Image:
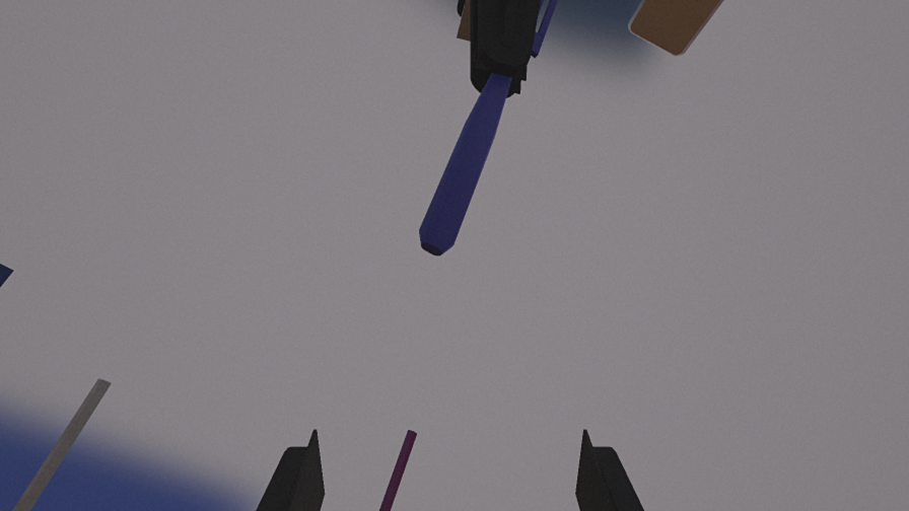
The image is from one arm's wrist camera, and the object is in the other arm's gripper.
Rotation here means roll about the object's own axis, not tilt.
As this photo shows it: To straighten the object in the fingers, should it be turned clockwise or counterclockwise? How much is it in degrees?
counterclockwise, 17°
